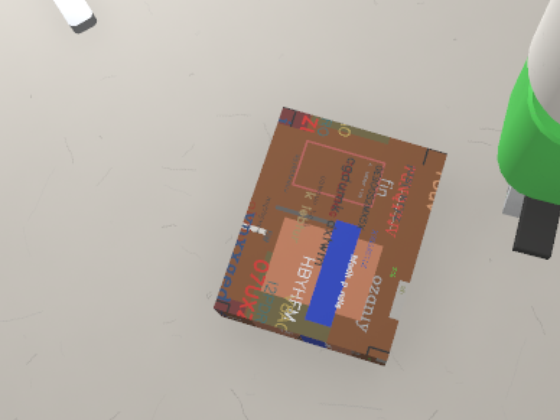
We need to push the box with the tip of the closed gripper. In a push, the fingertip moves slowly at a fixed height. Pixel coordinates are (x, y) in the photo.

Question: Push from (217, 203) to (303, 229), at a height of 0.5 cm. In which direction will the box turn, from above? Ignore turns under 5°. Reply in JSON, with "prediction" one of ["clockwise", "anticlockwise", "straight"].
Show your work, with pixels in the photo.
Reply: In the photo, it goes mostly right.
The center of mass is at (333, 236).
The push's line passes through the center of mass.
Pushing right, through the center of mass, slides it with almost no turn.
Answer: {"prediction": "straight"}
